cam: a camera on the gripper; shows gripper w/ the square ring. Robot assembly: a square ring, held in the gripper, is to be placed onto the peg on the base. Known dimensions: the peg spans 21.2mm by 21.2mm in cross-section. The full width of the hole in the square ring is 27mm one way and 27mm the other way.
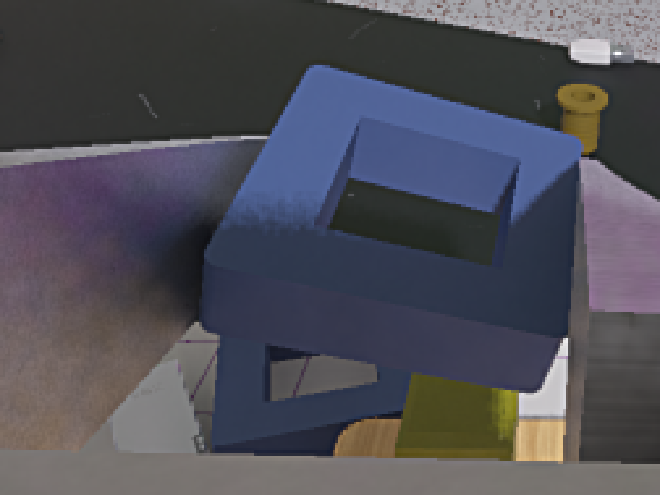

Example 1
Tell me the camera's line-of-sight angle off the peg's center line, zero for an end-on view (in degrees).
42°
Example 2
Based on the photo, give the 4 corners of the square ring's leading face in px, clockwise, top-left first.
x=302, y=124, x=561, y=191, x=541, y=397, x=193, y=331
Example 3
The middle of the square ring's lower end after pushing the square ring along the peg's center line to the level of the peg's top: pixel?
x=419, y=404
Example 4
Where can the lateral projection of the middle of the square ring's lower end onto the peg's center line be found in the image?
x=459, y=243
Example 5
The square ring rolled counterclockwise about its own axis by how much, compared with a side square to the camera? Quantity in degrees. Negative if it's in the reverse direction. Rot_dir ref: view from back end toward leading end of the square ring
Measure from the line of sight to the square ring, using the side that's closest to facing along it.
-1
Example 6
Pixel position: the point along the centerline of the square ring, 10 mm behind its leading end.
x=423, y=206
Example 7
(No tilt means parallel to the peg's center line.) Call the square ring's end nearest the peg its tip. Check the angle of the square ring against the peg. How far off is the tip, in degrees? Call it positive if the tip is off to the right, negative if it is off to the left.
-13°
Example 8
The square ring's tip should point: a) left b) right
b
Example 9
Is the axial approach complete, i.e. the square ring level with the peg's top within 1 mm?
no
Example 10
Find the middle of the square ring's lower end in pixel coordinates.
x=411, y=248
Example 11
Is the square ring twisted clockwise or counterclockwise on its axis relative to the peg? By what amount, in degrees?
clockwise, 1°
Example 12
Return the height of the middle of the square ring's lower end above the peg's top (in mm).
38.1 mm
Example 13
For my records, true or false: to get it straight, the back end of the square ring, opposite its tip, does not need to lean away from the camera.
False
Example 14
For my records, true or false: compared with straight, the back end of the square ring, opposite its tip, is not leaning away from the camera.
True
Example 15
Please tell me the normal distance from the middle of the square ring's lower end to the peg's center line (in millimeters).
7.9 mm
